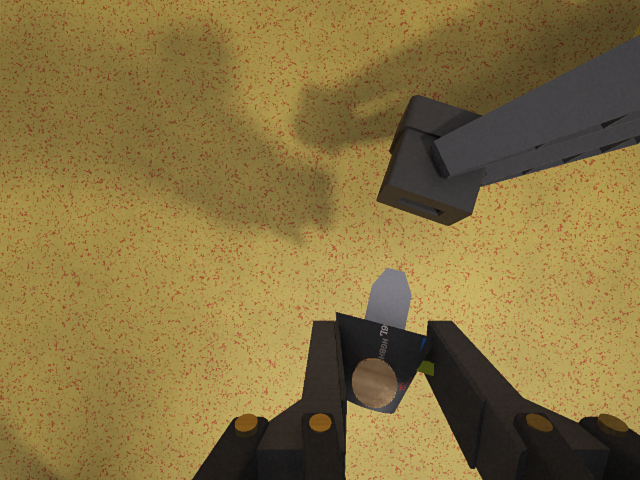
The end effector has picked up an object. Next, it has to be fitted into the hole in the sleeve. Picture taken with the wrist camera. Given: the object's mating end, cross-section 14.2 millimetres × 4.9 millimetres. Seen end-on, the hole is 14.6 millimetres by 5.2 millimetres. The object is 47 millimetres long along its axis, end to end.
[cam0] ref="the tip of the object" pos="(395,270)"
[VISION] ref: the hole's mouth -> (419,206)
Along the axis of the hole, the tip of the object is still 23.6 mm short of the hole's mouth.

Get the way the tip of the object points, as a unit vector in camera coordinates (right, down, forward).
[0.25, -0.95, 0.21]
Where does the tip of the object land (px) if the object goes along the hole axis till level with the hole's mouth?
(414,212)
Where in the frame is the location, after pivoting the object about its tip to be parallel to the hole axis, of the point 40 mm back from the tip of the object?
(360,377)
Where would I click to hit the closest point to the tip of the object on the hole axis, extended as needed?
(400,268)
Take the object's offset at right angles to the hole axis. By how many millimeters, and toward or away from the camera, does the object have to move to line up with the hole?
7.2 mm toward the camera.
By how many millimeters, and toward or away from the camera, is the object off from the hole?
7.2 mm away from the camera.
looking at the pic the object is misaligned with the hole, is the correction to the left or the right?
to the right
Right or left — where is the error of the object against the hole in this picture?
Left
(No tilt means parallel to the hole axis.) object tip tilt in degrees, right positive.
-6
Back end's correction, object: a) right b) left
b
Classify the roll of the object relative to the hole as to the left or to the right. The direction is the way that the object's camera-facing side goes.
Left
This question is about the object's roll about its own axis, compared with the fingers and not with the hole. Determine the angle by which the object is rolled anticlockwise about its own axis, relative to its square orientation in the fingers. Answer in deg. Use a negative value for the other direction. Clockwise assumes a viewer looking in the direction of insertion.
8
